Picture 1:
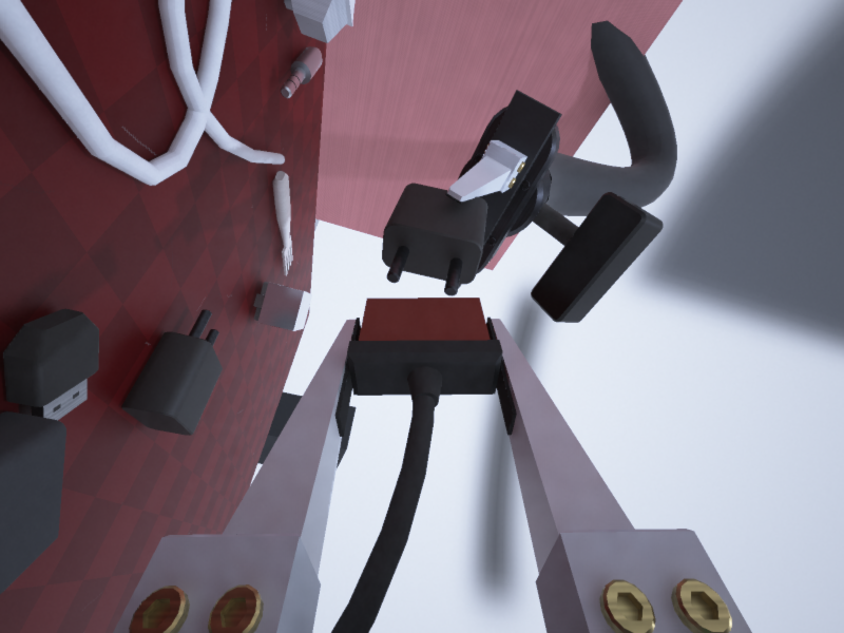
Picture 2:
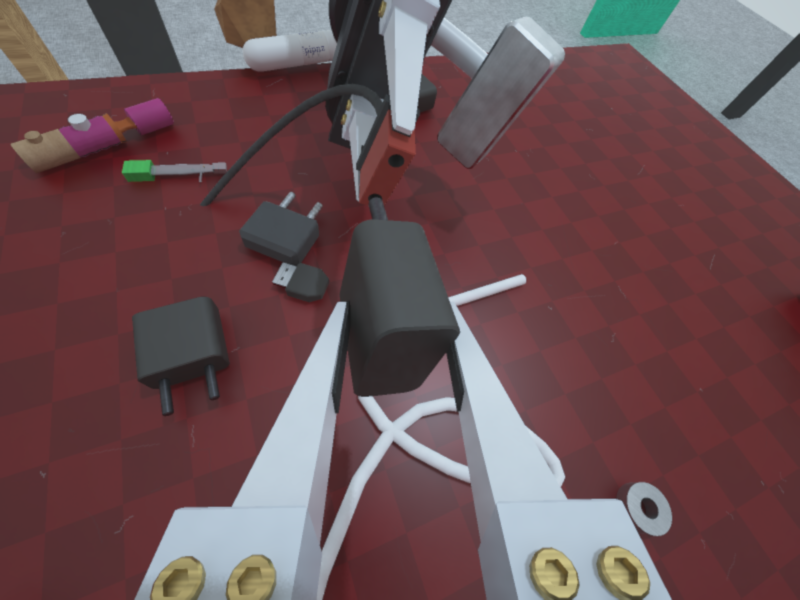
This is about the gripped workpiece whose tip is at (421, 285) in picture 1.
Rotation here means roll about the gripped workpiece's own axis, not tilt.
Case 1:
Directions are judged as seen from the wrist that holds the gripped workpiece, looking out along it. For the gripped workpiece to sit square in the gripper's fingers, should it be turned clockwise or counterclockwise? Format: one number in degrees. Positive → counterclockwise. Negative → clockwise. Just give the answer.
15
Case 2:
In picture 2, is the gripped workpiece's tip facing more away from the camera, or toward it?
away
